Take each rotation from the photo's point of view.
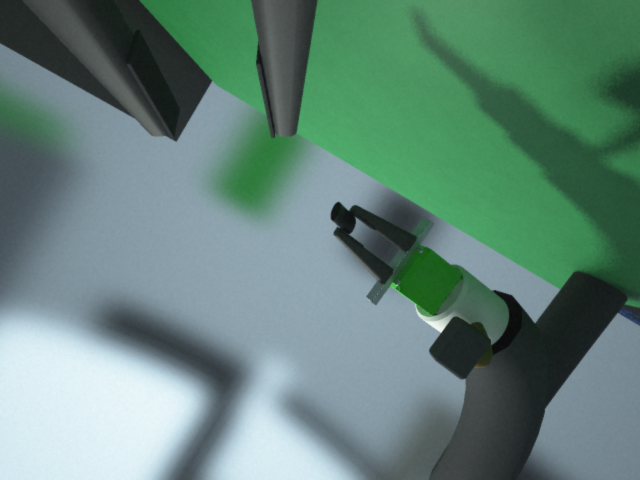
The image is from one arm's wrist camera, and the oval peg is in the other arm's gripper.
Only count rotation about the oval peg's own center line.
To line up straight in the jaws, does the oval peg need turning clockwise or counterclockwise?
Clockwise
